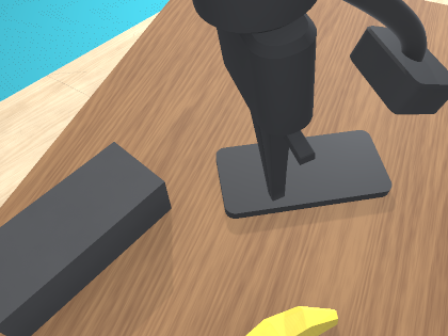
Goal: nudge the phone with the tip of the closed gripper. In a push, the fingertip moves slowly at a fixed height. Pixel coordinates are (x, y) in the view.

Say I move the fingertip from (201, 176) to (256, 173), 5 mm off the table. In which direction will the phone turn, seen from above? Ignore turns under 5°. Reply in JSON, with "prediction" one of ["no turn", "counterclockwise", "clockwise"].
{"prediction": "no turn"}

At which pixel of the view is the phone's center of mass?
(301, 171)

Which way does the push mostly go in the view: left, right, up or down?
right
